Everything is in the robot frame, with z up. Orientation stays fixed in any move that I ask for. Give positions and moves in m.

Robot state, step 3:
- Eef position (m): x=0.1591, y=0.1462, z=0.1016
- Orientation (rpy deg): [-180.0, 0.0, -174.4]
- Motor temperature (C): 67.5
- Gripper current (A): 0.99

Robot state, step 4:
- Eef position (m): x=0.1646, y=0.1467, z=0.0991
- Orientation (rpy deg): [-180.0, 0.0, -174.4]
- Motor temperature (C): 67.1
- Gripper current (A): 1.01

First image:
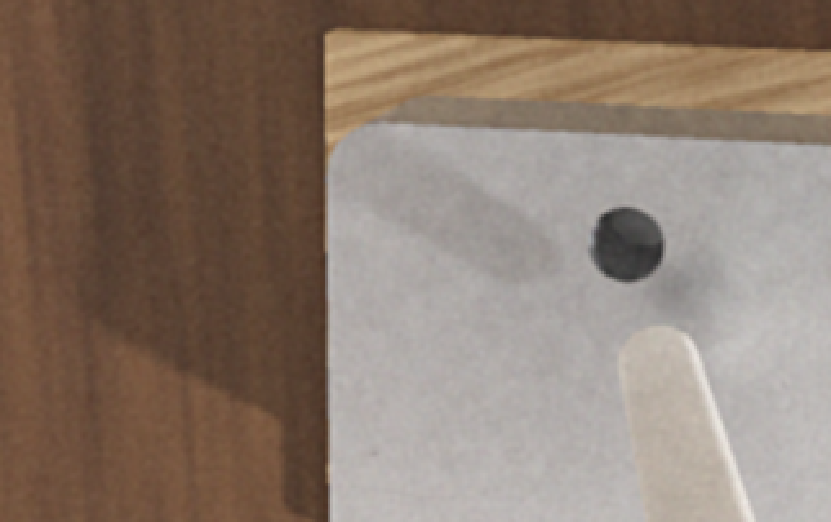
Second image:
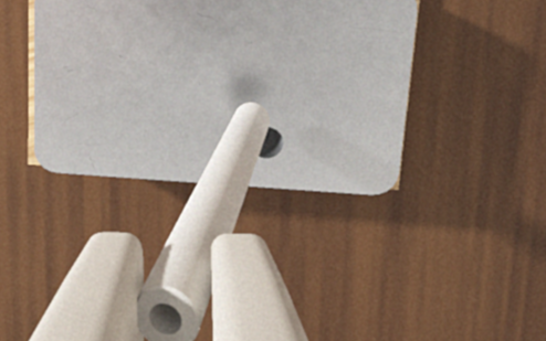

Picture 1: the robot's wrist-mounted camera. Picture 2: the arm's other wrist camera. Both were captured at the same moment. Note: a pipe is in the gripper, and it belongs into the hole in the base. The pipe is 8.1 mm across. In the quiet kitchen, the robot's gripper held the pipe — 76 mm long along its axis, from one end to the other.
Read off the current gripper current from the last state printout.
1.01 A
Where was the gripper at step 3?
x=0.1591, y=0.1462, z=0.1016
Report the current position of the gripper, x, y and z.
x=0.1646, y=0.1467, z=0.0991
